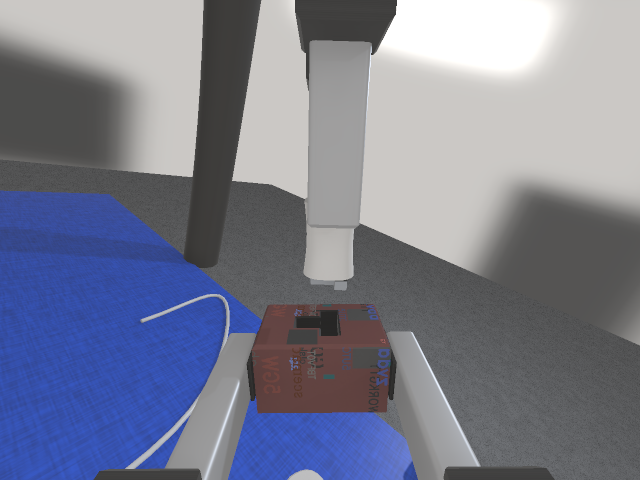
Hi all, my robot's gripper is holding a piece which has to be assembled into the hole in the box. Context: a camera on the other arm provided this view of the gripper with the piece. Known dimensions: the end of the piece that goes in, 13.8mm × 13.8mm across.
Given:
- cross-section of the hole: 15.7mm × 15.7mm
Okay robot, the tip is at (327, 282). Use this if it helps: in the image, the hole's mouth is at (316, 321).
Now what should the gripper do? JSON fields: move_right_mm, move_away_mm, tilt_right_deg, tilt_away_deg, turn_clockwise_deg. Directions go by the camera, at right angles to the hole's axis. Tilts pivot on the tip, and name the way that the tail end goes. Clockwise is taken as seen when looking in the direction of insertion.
{"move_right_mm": -4.3, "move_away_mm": -11.5, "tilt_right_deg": -2, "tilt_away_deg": 0, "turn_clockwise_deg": 0}

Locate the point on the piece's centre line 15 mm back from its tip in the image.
(329, 246)

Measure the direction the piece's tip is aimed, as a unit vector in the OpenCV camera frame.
[-0.03, 0.96, 0.28]

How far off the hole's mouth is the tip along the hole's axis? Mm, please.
10.5 mm

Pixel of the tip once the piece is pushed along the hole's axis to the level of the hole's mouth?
(327, 305)

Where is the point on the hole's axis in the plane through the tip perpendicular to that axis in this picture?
(316, 296)
